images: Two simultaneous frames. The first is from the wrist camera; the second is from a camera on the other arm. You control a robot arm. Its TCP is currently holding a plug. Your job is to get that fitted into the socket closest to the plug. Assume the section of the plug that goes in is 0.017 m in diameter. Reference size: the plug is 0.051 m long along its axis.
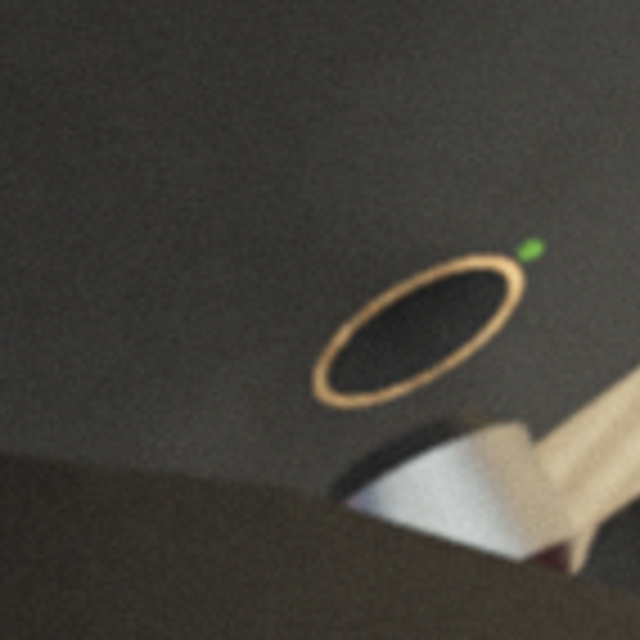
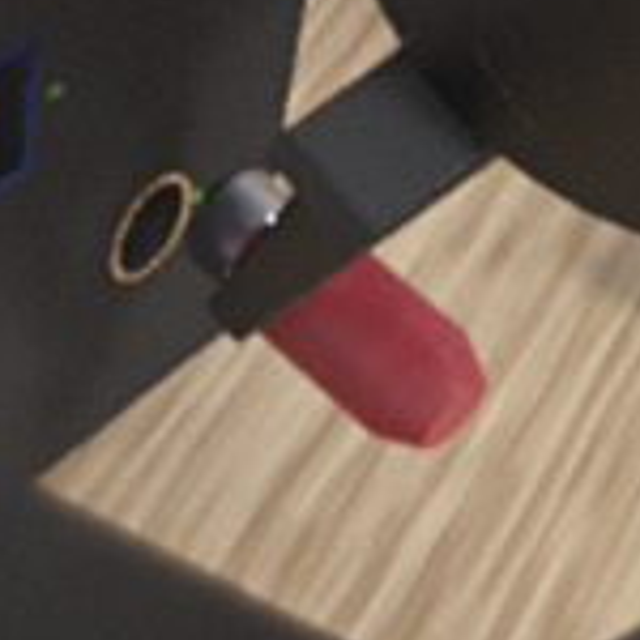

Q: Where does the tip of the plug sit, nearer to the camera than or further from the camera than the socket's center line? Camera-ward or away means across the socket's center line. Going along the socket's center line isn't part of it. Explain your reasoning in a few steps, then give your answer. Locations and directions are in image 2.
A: Image 2: tip at x=214, y=206, socket at x=151, y=228
Image 1: tip at x=404, y=452, socket at x=418, y=333
Let g be the gap along the axis, d the offset away from image 2's camera, and s the offset downward in image 2
s ≈ -8.0 mm
In image 2 it looks 6.5 mm out along the axis: 0.9 g + 0.45 d + 0.01 s = 6.5
In image 1 it looks -5.3 mm across the axis (right is positive): 0.88 d - 0.48 s = -5.3
Solving: g = 12.5 mm, d = -10.4 mm
Answer: Nearer
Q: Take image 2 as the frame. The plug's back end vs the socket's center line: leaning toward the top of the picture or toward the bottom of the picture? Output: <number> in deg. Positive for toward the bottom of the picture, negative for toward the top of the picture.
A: 9
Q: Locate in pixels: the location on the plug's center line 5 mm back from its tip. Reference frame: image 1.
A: x=435, y=513
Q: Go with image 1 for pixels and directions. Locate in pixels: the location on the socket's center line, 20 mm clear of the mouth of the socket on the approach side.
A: x=541, y=534
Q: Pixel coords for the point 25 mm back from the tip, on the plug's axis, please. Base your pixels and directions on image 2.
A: x=329, y=306
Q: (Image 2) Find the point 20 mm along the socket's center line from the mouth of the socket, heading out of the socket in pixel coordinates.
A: x=248, y=287
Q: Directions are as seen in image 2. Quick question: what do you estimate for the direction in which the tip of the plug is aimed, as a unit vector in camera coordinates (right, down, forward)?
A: [-0.63, -0.66, 0.40]
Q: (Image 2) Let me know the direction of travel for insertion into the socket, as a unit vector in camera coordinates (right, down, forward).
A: [-0.72, -0.53, 0.45]
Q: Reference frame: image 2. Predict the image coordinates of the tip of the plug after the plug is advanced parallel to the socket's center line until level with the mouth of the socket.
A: x=152, y=169
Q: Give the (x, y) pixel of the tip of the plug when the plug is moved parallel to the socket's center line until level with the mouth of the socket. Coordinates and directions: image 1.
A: x=325, y=317
